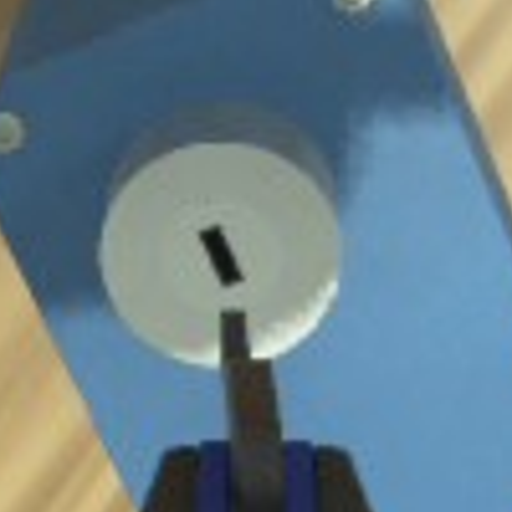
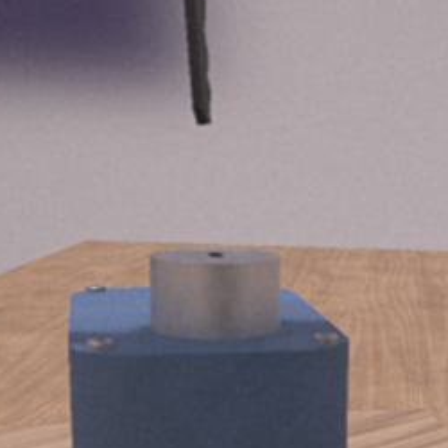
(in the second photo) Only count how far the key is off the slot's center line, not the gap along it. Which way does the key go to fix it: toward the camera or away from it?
Away from the camera, 1.8 mm.
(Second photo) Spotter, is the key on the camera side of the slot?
Yes
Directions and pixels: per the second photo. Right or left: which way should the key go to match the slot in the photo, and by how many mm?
Right, 1.9 mm
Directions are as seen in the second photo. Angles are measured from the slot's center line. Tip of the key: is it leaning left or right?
Right.
